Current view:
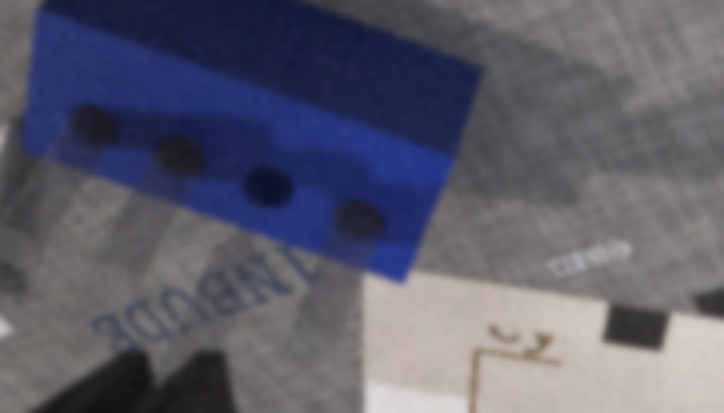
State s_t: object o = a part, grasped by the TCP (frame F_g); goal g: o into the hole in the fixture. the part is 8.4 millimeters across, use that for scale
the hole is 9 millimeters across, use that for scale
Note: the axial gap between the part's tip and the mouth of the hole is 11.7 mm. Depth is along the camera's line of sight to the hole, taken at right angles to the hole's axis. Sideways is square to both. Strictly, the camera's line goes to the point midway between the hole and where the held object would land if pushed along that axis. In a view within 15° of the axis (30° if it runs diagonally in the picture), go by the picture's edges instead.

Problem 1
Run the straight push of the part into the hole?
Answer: Yes. It's lined up and straight, so guide it straight in.
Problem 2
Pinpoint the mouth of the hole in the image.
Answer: [268, 190]
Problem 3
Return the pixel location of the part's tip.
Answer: [247, 234]
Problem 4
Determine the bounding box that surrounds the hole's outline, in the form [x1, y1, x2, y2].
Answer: [244, 169, 293, 210]
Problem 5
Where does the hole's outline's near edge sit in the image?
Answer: [277, 172]
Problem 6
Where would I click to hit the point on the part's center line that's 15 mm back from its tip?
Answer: [219, 296]
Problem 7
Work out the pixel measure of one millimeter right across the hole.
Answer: 5.7
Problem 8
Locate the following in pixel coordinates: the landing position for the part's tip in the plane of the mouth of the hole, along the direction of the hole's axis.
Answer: [267, 189]
